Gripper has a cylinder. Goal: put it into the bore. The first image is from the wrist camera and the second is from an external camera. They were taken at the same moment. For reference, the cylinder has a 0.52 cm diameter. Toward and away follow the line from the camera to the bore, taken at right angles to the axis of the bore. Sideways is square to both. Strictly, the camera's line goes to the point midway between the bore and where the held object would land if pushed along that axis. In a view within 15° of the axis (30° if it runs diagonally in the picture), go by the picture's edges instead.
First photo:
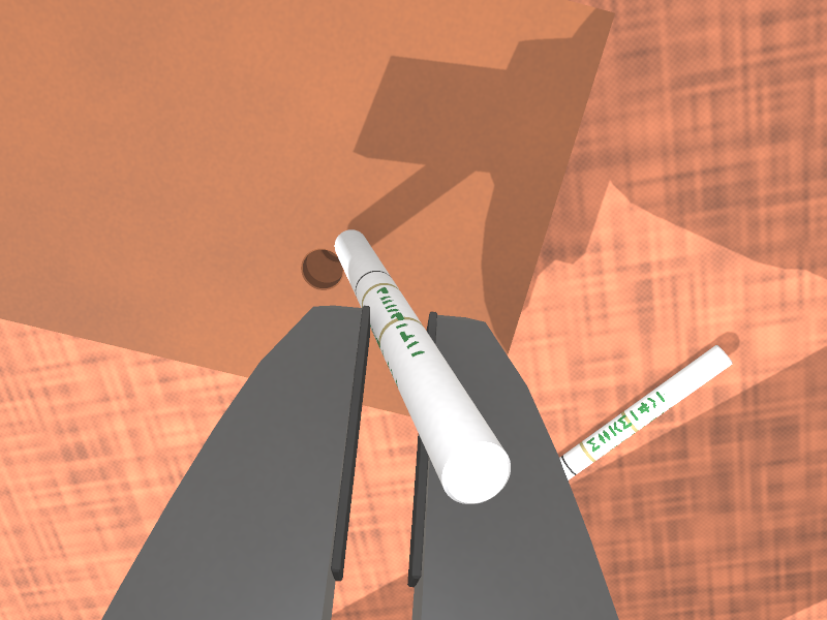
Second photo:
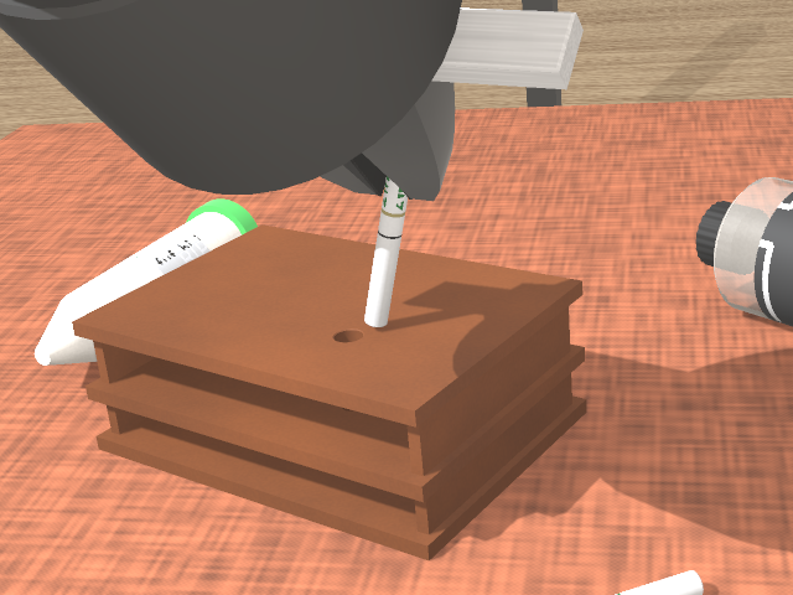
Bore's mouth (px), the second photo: [348, 335]
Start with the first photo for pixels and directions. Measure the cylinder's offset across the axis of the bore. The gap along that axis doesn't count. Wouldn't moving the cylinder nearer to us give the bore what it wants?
No
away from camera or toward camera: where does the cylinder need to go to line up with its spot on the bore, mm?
away from camera, 6.5 mm
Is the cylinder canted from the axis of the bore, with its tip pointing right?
No
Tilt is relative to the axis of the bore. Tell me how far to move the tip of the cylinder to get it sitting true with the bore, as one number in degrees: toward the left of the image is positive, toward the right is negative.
-13.7°
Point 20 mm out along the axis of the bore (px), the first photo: [298, 307]
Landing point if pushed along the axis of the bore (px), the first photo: [352, 242]
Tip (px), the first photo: [350, 245]
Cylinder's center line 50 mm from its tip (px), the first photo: [425, 379]
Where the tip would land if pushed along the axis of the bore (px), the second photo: [376, 328]
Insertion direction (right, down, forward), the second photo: [0.09, 0.91, 0.40]
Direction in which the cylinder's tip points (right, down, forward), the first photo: [-0.23, -0.33, 0.91]
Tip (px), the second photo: [375, 321]
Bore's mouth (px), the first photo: [322, 269]
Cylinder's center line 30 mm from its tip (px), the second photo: [394, 204]
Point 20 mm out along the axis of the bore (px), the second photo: [338, 253]
